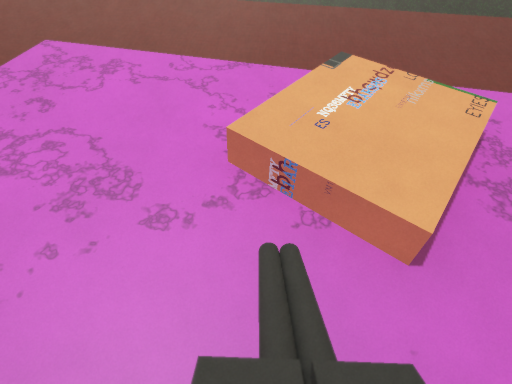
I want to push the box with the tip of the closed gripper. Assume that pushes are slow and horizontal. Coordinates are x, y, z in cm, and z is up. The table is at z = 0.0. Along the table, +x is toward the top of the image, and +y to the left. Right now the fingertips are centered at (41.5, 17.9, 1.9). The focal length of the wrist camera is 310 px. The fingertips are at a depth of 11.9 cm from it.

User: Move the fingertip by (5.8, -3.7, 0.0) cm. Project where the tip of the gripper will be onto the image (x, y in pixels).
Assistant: (344, 157)

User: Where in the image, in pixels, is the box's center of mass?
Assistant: (366, 130)

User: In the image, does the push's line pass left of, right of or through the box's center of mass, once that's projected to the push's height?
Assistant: Through it

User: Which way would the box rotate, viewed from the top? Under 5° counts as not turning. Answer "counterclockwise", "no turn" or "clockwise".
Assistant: no turn

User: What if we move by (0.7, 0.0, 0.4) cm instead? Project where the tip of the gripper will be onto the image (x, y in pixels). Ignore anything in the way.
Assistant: (278, 232)

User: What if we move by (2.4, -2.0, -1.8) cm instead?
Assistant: (315, 232)

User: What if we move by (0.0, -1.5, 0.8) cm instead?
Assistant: (321, 242)

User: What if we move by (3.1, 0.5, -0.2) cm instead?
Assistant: (263, 195)
